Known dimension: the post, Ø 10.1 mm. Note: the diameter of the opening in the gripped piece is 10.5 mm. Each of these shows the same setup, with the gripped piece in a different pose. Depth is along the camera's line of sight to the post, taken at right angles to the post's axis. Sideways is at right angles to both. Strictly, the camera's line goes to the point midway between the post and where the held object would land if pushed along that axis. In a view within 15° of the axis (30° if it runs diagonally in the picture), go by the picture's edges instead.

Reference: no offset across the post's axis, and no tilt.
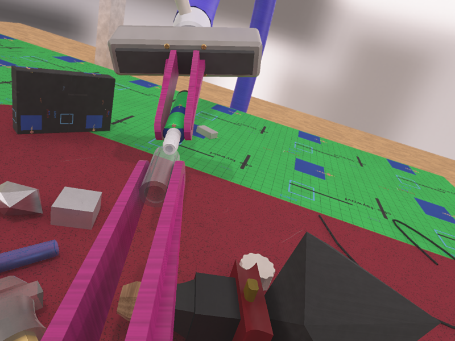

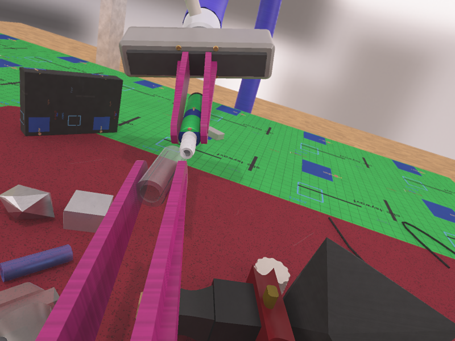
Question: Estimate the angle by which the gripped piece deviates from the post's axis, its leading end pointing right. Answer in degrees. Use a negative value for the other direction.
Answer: 10
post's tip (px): (186, 153)
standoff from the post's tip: 6.4 mm

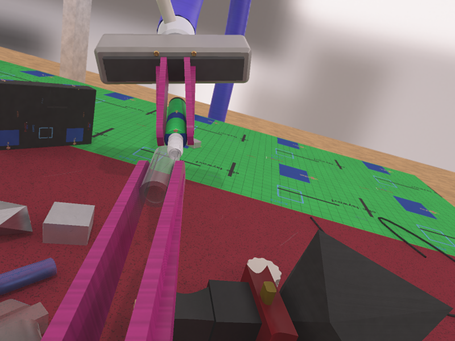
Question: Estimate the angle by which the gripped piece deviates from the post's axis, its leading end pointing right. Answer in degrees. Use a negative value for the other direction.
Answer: 6
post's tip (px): (175, 154)
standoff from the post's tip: 3.6 mm

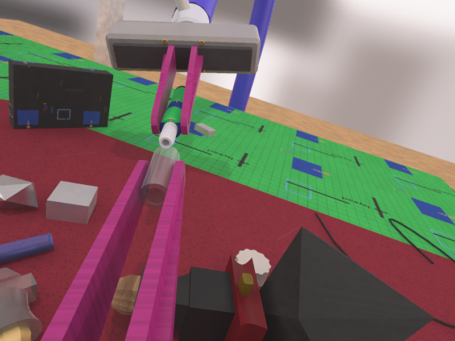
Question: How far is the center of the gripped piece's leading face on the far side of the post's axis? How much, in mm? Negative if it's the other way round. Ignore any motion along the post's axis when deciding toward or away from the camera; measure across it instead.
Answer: 2.1
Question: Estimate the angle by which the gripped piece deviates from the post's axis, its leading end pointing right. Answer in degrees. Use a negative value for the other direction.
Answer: -1
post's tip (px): (165, 142)
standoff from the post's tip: 12.2 mm

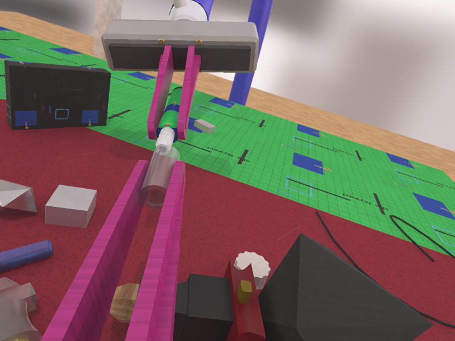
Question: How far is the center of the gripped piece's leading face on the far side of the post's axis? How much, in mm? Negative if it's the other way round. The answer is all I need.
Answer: -1.5
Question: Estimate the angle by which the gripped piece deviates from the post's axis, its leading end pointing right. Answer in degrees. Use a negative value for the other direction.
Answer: -1
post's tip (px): (162, 149)
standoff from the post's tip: 8.0 mm

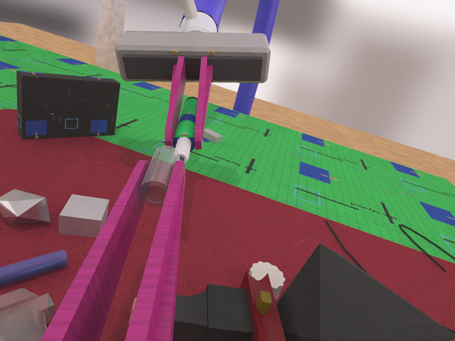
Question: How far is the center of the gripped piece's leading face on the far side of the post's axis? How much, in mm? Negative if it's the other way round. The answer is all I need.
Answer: -2.0
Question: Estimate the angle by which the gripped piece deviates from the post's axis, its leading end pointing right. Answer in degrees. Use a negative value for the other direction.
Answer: 0
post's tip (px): (180, 159)
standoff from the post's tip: 5.1 mm

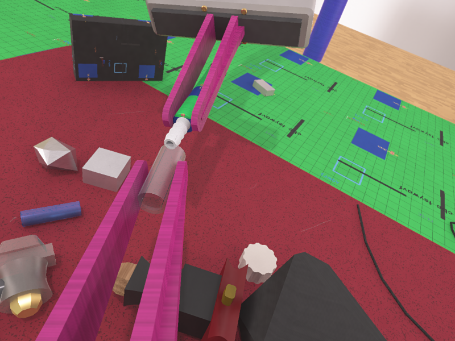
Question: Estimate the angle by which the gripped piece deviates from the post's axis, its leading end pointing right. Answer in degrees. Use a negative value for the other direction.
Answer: -6
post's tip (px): (169, 144)
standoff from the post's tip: 8.1 mm

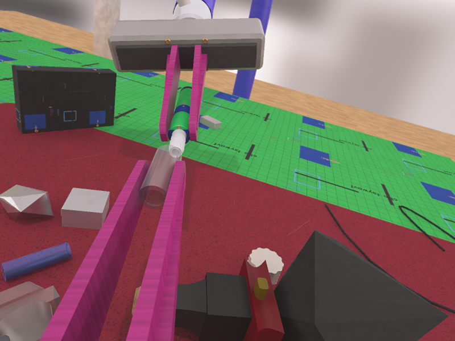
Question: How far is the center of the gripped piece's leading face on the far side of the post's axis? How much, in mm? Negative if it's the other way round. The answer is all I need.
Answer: -2.2
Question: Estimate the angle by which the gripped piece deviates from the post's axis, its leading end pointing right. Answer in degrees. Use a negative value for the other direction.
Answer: 3
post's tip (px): (175, 152)
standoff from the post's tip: 9.5 mm
